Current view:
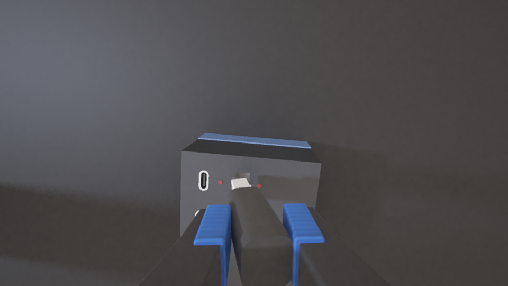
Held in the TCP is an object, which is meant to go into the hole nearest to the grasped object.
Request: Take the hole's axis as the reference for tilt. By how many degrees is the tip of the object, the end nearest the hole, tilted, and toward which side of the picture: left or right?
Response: 14.7° to the left

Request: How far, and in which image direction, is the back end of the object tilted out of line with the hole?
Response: 14.7° to the right

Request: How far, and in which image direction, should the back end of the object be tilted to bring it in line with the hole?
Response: 14.7° to the left

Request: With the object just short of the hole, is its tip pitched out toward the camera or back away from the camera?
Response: Back away from the camera

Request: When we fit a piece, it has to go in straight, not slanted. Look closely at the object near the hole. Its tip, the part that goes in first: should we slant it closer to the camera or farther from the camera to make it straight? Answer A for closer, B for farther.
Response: A

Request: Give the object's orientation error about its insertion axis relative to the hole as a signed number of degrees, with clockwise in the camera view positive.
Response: -4.4°

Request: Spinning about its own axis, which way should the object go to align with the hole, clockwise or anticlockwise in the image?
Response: It should go clockwise.
